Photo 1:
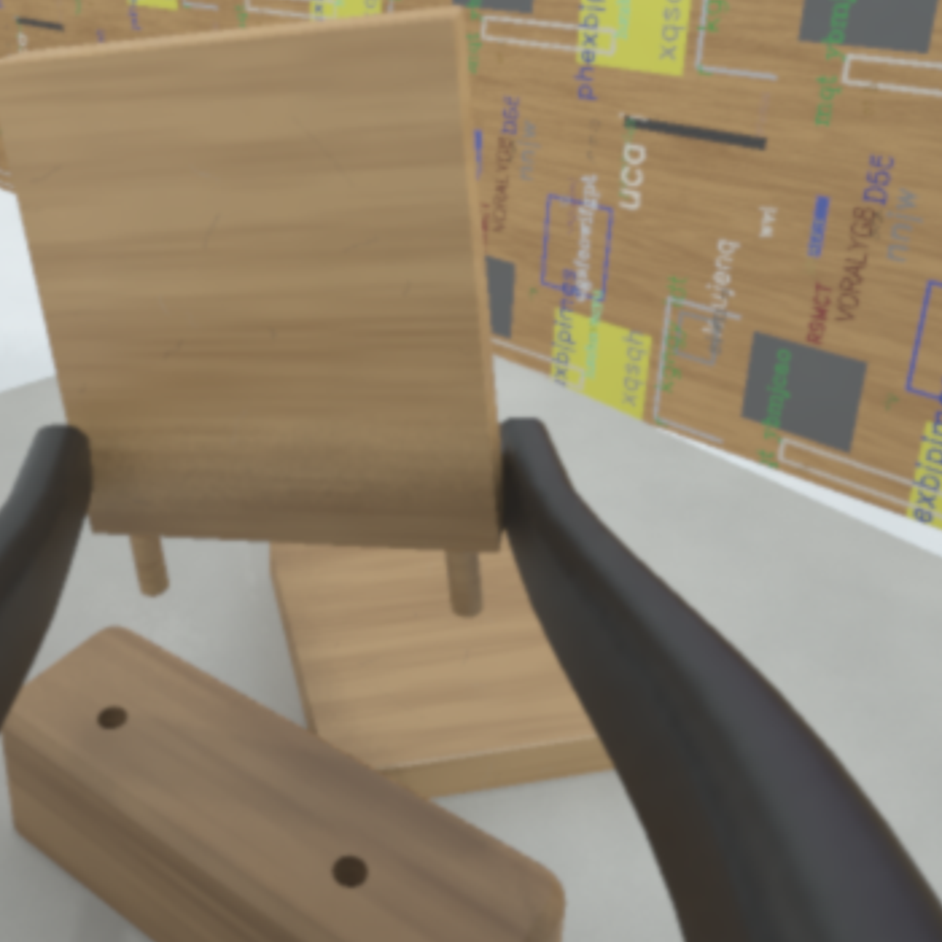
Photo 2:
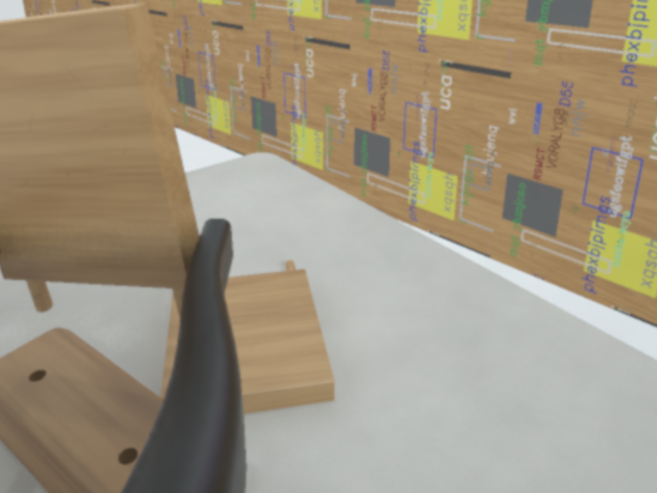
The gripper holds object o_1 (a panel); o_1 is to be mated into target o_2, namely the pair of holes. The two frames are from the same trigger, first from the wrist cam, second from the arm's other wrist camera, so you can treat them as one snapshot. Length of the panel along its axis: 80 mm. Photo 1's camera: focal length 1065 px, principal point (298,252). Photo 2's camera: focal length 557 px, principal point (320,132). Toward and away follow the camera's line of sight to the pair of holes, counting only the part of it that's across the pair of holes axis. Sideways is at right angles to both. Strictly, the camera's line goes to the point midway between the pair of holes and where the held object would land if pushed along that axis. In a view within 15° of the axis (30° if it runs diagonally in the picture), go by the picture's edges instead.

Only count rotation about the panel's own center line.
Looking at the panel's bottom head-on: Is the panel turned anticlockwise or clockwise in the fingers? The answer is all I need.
anticlockwise
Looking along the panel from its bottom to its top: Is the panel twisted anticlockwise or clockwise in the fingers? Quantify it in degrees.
anticlockwise, 17°
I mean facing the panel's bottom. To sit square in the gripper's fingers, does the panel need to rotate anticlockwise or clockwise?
clockwise
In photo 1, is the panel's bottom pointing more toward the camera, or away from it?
away
